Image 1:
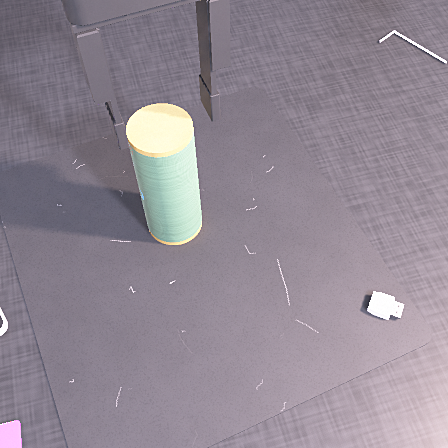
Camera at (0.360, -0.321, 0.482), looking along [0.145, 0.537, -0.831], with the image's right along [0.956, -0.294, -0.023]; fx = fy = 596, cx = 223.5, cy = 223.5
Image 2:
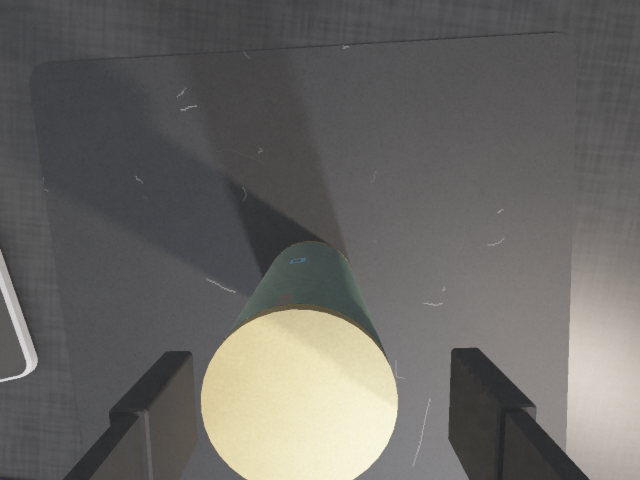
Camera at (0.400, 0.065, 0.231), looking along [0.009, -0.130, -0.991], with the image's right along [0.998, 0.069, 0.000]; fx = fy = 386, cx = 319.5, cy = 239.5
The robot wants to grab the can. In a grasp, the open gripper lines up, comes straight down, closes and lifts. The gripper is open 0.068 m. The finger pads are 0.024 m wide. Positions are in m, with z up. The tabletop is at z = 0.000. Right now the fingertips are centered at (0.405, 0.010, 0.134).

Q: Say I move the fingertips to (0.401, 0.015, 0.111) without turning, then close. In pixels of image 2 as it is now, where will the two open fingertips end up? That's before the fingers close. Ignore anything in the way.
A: (207, 343) and (415, 341)

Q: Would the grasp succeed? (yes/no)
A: yes

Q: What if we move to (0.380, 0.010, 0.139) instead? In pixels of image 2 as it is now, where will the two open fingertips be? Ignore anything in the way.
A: (93, 401) and (359, 398)

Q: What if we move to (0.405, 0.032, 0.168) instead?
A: (136, 380) and (529, 375)

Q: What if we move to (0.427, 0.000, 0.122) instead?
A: (279, 411) and (503, 409)

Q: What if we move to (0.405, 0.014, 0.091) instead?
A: (232, 325) and (412, 323)
